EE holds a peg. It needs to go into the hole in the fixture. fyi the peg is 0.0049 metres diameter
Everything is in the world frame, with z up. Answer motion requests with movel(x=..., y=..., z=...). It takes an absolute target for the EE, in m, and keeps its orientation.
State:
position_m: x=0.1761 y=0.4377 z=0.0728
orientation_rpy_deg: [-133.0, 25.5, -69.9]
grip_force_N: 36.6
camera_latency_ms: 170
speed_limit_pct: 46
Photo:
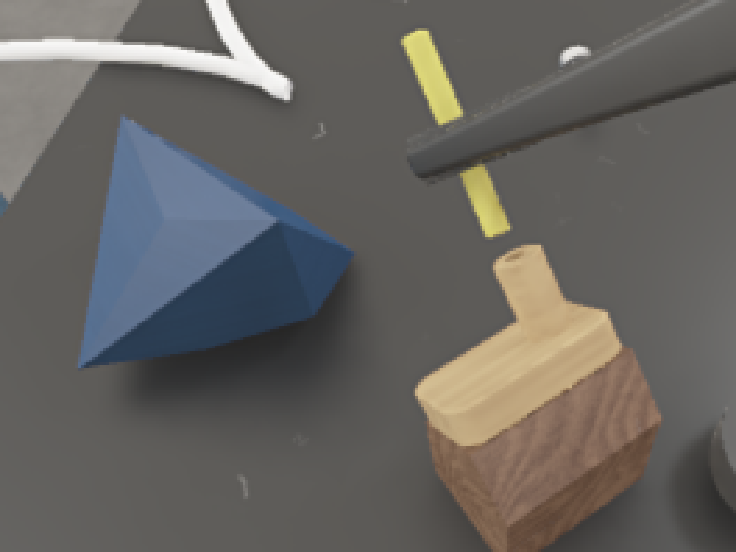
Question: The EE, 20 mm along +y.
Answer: movel(x=0.1761, y=0.4577, z=0.0728)
